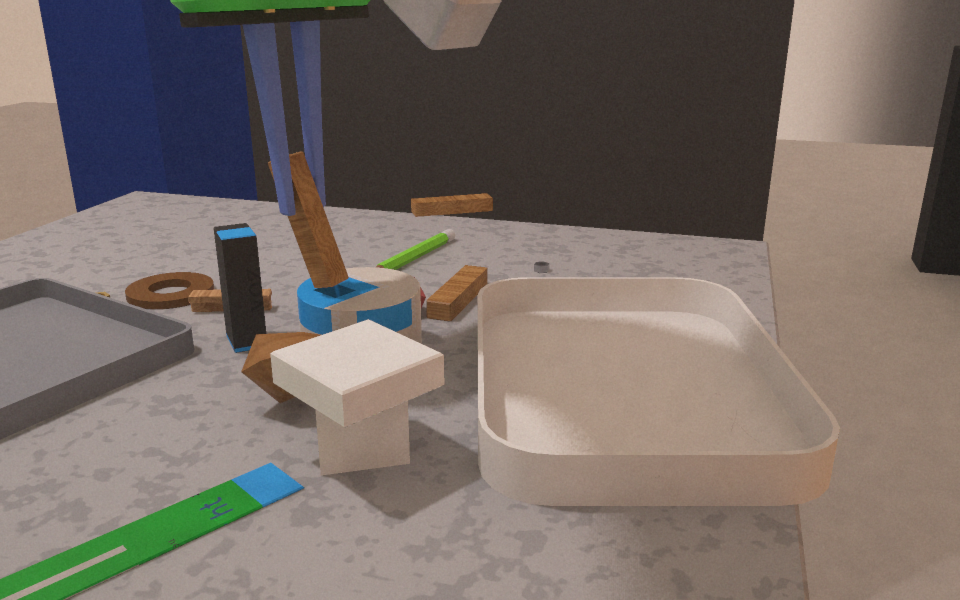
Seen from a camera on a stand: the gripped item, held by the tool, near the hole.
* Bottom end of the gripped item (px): (331, 283)
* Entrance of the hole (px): (334, 290)
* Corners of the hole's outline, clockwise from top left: (312, 290), (333, 282), (356, 290), (335, 298)
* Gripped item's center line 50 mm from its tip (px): (298, 191)
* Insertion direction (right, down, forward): [0.00, 0.93, 0.37]
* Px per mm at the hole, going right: 1.9
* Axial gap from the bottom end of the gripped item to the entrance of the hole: 4 mm
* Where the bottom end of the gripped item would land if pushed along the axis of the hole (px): (332, 291)
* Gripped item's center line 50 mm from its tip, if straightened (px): (325, 189)
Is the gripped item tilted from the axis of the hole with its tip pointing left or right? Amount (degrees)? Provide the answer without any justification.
Right, 16 degrees
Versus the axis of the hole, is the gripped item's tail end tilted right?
No
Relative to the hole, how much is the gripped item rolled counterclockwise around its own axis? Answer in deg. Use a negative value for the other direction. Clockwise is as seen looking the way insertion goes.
-1
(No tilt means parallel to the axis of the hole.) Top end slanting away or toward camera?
away
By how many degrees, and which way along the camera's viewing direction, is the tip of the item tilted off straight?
10° toward the camera
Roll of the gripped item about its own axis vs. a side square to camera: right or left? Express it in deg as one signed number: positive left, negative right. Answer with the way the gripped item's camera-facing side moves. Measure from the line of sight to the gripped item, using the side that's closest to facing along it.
-34
